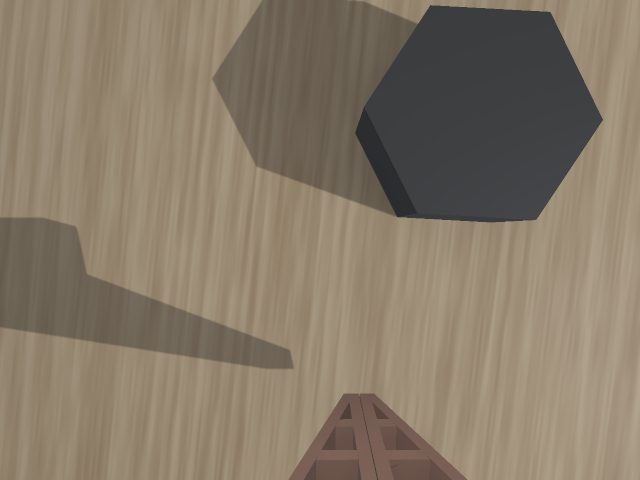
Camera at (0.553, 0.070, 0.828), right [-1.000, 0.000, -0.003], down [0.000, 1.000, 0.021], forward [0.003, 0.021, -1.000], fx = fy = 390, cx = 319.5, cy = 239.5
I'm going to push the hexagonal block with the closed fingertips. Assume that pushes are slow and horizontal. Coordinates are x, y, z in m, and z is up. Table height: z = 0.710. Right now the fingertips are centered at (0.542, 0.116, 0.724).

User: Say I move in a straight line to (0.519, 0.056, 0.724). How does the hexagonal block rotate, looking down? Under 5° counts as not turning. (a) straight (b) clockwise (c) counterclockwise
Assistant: a
